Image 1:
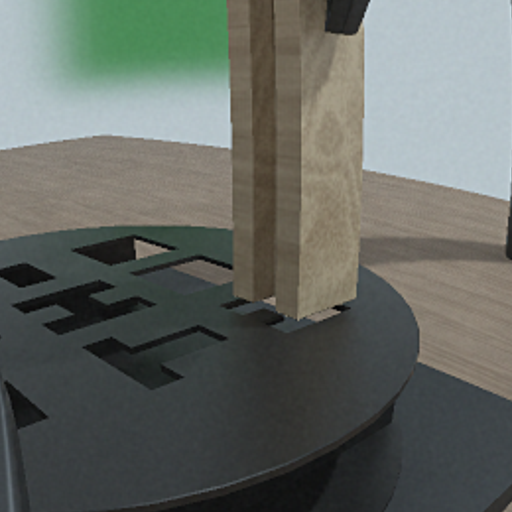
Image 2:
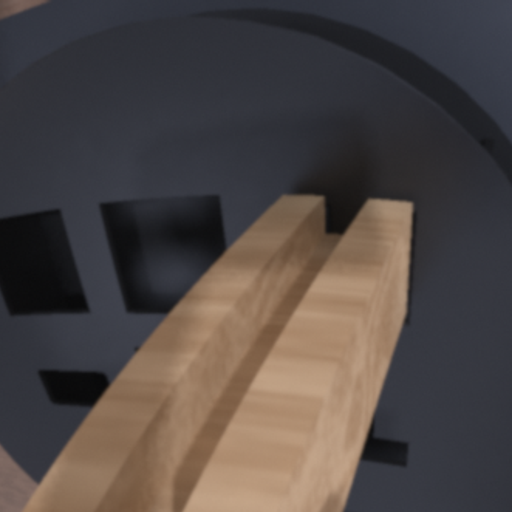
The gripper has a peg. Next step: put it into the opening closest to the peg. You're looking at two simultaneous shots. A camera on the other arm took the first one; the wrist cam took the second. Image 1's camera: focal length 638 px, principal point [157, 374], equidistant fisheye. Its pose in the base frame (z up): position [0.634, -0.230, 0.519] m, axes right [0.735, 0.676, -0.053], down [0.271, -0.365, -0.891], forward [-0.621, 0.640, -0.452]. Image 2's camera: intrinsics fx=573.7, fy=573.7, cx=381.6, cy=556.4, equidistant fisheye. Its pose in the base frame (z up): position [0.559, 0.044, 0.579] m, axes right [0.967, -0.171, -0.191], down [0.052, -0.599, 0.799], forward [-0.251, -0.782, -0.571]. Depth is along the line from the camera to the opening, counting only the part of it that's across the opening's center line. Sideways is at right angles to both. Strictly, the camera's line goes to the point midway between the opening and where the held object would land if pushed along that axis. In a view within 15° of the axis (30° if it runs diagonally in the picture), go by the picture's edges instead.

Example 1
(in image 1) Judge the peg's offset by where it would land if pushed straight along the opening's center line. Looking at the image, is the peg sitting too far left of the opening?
No
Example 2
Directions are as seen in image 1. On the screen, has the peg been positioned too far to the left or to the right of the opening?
It has been positioned too far to the right.
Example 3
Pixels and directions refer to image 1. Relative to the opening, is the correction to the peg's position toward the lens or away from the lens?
Toward the lens
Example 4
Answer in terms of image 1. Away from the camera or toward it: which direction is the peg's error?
Away from the camera.
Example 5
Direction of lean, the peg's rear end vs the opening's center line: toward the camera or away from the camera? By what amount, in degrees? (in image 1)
0°
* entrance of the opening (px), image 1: [285, 306]
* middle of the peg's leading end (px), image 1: [294, 297]
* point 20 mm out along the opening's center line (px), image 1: [286, 259]
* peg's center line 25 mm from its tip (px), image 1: [296, 238]
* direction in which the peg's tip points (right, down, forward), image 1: [0.05, 0.89, 0.45]
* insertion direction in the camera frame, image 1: [0.05, 0.89, 0.45]
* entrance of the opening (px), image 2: [348, 264]
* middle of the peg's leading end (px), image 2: [347, 253]
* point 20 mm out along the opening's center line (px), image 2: [330, 295]
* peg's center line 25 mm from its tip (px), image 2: [323, 292]
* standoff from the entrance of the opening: 2.7 mm
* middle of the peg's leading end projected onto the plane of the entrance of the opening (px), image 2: [349, 249]
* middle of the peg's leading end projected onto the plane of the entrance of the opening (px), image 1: [294, 303]
